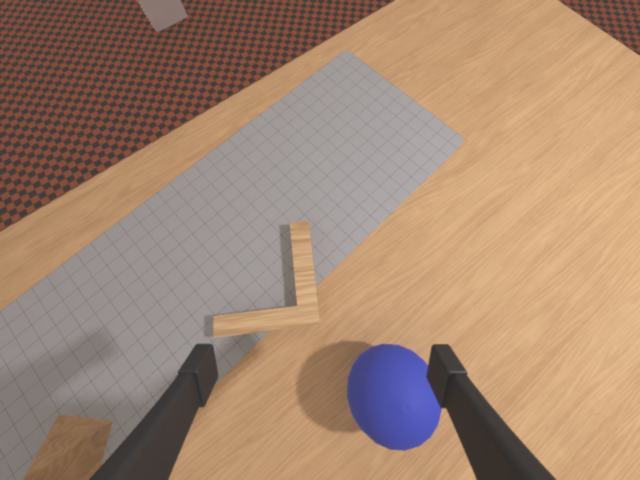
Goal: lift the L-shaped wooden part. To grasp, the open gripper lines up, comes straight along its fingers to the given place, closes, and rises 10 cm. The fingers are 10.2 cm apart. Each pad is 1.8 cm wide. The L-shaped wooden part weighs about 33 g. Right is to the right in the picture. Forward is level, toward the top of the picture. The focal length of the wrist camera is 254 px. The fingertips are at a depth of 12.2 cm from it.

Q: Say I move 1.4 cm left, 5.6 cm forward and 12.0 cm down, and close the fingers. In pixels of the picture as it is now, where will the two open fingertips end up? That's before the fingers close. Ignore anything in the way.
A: (256, 276) and (359, 276)

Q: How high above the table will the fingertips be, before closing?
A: 1.0 cm

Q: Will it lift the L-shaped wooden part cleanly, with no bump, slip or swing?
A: Yes.
